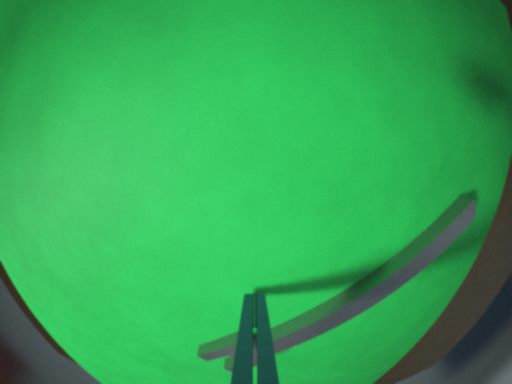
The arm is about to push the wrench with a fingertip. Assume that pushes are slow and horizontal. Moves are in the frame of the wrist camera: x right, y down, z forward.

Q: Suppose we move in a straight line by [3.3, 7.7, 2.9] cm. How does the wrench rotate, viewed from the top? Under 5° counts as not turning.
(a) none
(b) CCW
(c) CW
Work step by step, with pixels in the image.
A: The push goes from [254, 296] to [288, 346].
In the image, it goes mostly down.
The center of mass is at [326, 316].
The push's line passes left of the center of mass.
Pushing down, left of the center of mass, turns it counterclockwise.
Answer: b

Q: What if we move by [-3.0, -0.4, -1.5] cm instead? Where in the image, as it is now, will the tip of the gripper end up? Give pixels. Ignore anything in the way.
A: [209, 299]

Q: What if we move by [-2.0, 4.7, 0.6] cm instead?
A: [230, 339]

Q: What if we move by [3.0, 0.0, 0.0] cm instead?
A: [296, 295]

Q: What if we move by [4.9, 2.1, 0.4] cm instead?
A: [316, 313]

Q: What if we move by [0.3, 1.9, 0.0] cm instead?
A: [259, 317]
